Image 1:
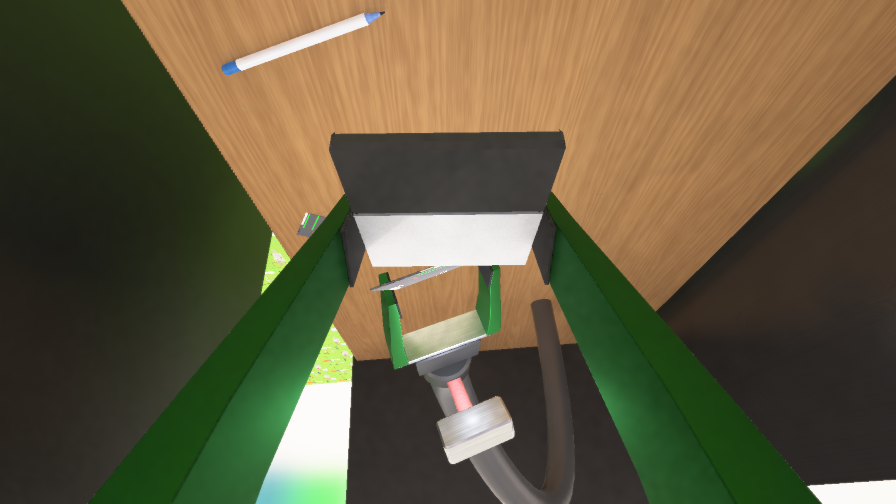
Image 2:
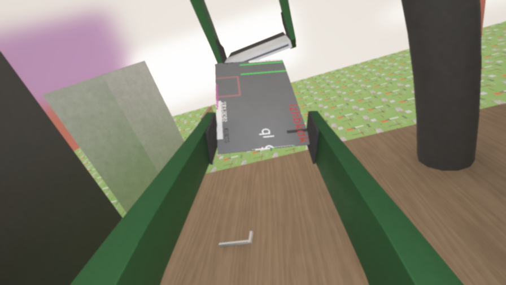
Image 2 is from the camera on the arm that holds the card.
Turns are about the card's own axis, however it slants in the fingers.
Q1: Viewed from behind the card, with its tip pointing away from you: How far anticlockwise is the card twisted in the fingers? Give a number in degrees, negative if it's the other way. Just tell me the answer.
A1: -2
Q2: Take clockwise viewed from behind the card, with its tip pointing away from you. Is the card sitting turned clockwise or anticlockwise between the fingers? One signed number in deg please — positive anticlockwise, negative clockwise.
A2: -2
